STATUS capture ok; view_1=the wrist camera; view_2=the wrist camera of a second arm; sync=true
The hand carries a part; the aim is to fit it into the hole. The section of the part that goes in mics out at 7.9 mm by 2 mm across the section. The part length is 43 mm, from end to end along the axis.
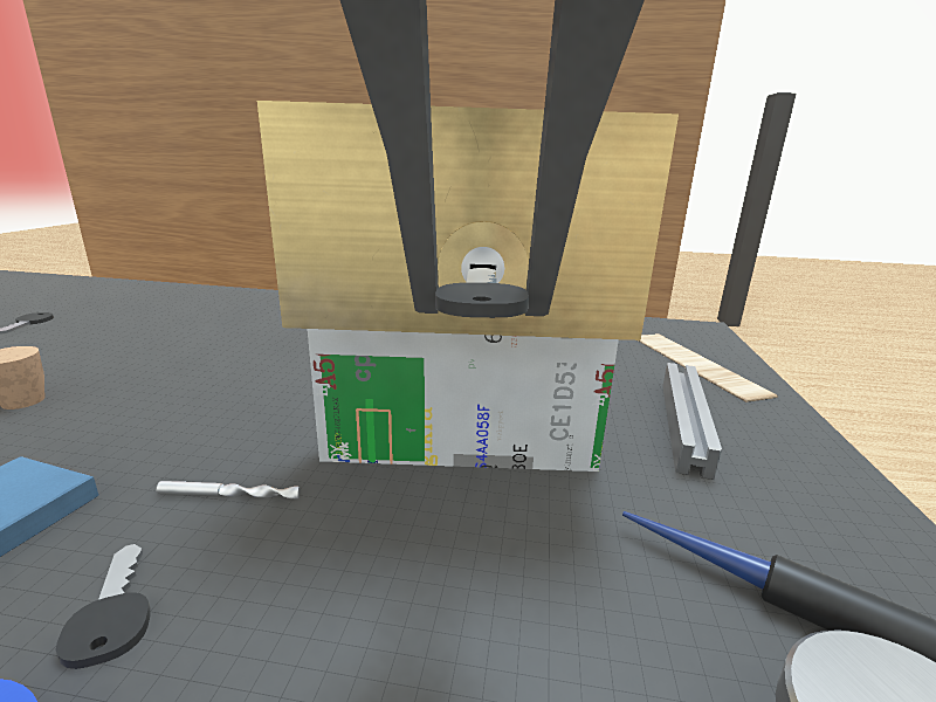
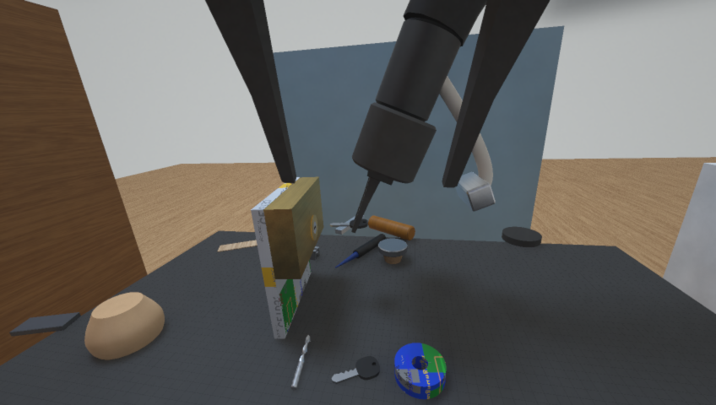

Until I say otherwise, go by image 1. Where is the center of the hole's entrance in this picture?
x=482, y=268
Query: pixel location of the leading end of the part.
x=482, y=271
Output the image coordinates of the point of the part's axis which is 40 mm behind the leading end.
x=481, y=307
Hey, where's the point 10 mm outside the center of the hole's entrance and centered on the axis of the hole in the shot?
x=483, y=275
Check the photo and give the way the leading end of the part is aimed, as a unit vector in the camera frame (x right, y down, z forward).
[0.03, -0.34, 0.94]
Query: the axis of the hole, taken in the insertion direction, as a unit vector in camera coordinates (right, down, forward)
[0.02, -0.37, 0.93]
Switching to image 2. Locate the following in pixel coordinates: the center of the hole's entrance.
x=314, y=227
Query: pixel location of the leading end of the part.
x=330, y=224
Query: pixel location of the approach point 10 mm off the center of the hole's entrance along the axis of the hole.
x=323, y=227
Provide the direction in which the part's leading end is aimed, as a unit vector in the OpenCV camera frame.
[-1.00, 0.05, 0.08]
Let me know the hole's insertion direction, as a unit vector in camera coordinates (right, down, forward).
[-1.00, 0.03, 0.06]
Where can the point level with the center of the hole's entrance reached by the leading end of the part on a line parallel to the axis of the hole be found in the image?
x=314, y=225
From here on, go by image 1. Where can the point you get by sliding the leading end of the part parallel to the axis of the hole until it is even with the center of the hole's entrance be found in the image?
x=482, y=259
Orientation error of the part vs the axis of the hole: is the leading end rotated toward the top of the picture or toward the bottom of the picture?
Down
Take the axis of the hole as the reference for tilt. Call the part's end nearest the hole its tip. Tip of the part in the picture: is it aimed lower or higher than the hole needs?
lower
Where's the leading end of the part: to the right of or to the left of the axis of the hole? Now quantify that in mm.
Left, 0.3 mm
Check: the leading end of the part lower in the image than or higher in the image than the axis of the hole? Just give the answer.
Higher
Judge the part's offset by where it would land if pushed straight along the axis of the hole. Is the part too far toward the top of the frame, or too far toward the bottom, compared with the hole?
Too far toward the top
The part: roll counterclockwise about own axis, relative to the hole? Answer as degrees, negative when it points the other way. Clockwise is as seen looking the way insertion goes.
+1
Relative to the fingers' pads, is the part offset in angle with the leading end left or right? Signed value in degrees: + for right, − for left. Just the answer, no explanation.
0
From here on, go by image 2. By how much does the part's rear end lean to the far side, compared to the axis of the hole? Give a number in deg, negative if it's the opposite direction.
-1
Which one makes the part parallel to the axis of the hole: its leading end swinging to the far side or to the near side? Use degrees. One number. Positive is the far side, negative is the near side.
-1
